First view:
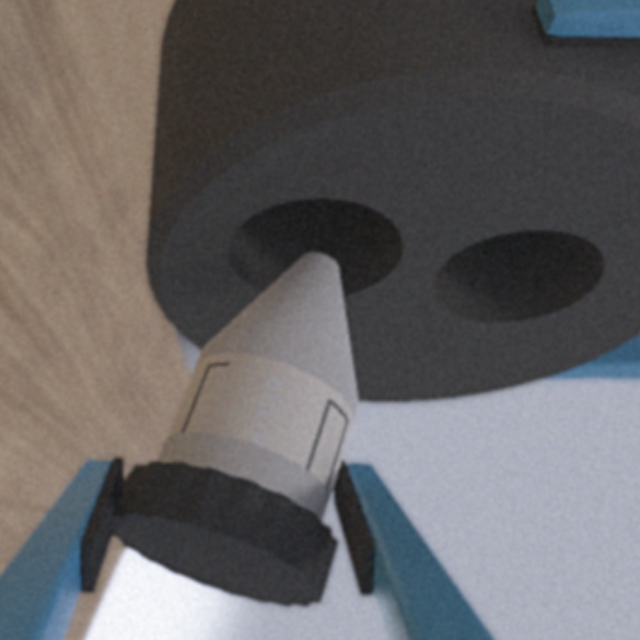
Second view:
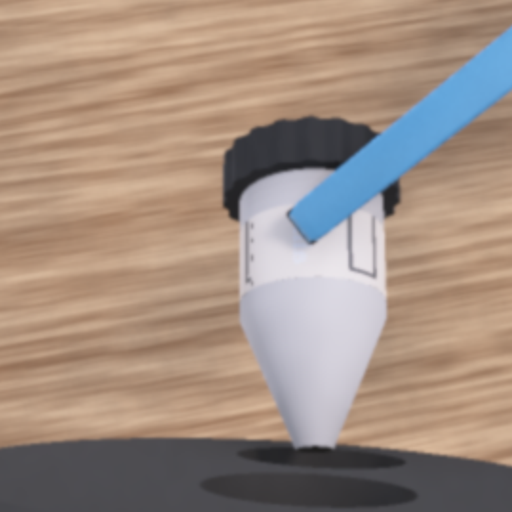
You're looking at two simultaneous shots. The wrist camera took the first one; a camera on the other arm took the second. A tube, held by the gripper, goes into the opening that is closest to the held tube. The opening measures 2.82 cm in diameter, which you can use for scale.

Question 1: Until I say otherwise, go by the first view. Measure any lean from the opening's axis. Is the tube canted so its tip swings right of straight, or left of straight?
Right
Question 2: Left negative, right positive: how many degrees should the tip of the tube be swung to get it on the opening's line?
-18°
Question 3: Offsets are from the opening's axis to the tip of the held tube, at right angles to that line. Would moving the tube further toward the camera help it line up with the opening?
Yes
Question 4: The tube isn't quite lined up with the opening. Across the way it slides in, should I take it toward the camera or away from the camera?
toward
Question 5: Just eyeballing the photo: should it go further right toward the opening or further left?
It should go further left.
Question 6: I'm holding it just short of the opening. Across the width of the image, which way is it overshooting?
To the right.
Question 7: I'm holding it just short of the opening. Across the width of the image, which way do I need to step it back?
To the left.
